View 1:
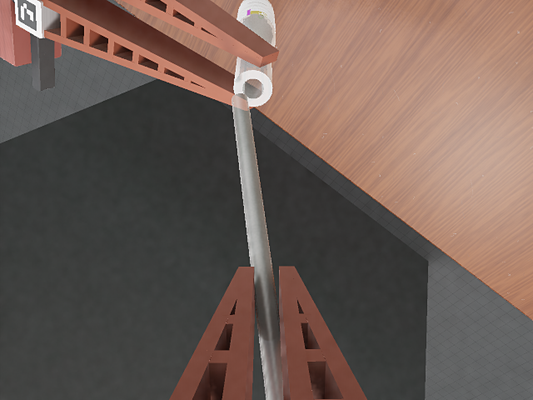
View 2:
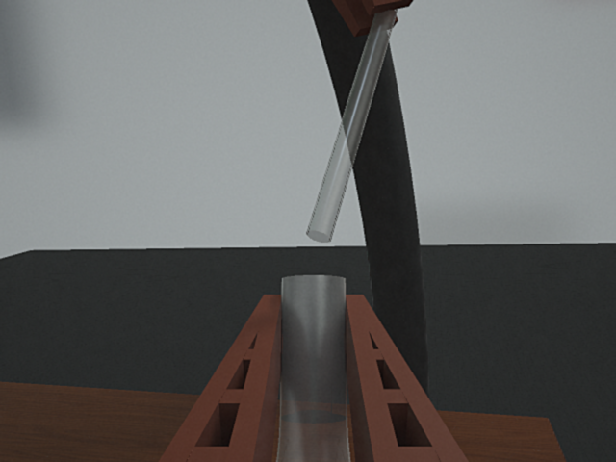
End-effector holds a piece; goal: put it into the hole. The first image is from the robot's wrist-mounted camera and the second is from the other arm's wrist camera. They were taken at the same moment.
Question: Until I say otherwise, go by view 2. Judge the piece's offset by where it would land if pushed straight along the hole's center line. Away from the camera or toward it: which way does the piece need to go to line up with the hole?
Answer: away
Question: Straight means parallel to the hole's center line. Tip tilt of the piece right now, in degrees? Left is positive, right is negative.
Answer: +16°
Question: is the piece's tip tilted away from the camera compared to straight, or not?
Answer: no
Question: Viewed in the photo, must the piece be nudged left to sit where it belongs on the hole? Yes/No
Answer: Yes
